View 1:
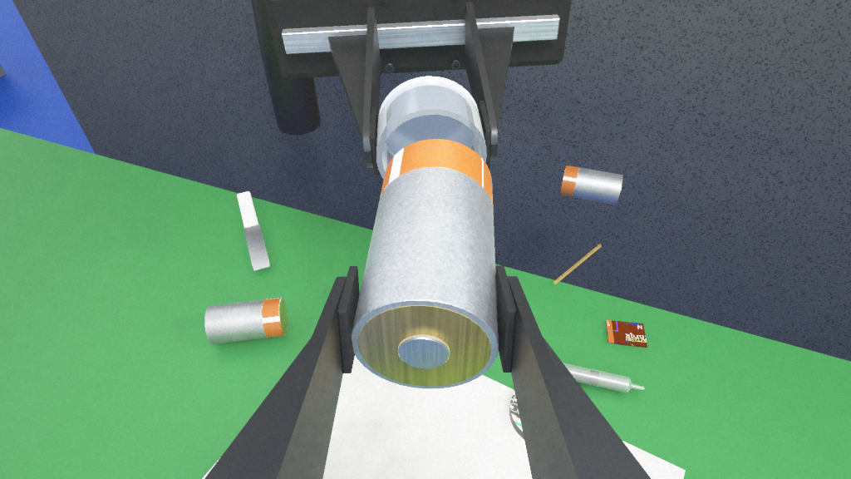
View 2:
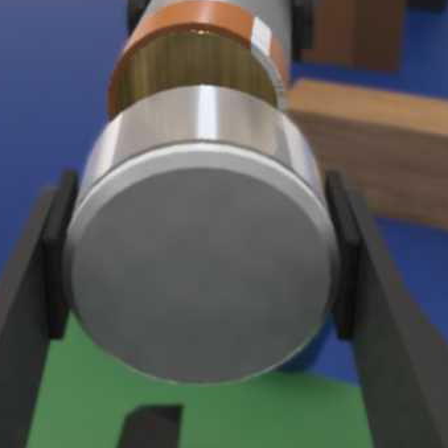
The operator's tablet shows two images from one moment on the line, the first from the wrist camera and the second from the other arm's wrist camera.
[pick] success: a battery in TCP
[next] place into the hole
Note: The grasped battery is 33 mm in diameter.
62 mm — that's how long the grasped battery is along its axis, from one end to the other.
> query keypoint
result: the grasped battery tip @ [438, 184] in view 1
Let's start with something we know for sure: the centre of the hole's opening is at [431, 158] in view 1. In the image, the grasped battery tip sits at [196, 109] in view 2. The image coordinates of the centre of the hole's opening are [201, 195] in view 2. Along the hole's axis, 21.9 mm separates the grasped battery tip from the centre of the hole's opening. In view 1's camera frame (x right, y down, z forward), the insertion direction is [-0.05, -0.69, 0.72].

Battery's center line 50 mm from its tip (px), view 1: [427, 311]
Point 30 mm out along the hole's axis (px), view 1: [436, 216]
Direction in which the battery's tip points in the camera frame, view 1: [0.06, -0.68, 0.73]
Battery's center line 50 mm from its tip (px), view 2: [220, 21]
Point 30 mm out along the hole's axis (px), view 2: [202, 120]
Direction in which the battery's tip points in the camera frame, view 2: [-0.10, 0.42, -0.90]
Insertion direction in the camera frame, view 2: [0.01, 0.40, -0.92]
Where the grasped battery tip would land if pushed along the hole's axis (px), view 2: [195, 163]
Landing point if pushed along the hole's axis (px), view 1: [434, 144]
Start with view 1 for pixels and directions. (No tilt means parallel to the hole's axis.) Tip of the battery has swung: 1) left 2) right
2
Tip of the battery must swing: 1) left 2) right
1
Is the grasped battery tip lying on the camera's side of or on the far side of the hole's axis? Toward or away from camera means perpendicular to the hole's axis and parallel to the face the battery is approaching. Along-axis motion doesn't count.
Camera's side
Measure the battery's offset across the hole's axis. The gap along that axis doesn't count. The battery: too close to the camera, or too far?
Too close
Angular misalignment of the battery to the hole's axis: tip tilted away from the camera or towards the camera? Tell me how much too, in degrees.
Away, 2°
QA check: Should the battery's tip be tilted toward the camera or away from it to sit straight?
The tip should be tilted 2° toward the camera.
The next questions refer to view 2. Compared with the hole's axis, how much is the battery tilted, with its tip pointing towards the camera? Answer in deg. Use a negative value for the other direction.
-1
